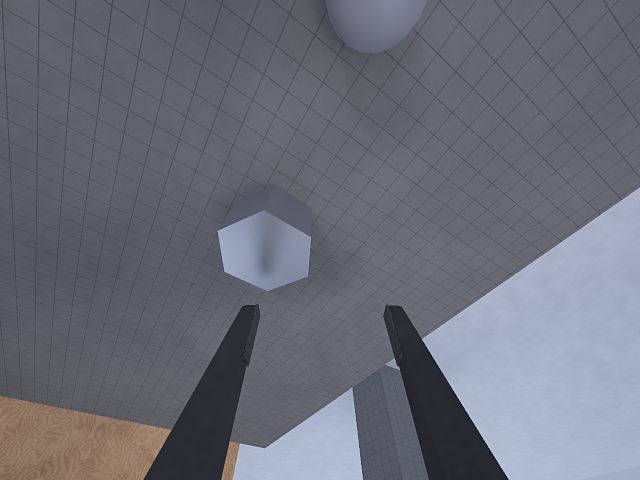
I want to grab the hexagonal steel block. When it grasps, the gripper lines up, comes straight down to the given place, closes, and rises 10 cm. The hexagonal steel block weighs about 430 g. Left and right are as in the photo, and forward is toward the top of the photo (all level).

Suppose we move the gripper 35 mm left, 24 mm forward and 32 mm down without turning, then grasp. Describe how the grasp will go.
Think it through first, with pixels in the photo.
Open fingertips: (203, 235) and (316, 236)
Their height above the table: 15 mm
Way in: clear.
The fingers overlap it by 17 mm from their tips.
Width at the pads: 44 mm
Once gripped, the pads press on it head-on.
Weight: about 430 g
Center of mass: (270, 238), 1 mm horizontally from the middle of where it's gripped
The pads can hold that.
Answer: It's held firmly, and lifts cleanly.

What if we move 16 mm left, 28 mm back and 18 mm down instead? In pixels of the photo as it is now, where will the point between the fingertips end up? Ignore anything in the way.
(296, 317)

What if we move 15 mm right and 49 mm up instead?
(367, 420)

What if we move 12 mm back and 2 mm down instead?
(322, 321)

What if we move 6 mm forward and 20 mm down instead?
(321, 275)

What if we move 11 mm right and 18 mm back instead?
(342, 331)

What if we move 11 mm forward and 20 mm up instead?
(323, 329)

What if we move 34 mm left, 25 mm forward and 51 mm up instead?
(207, 397)
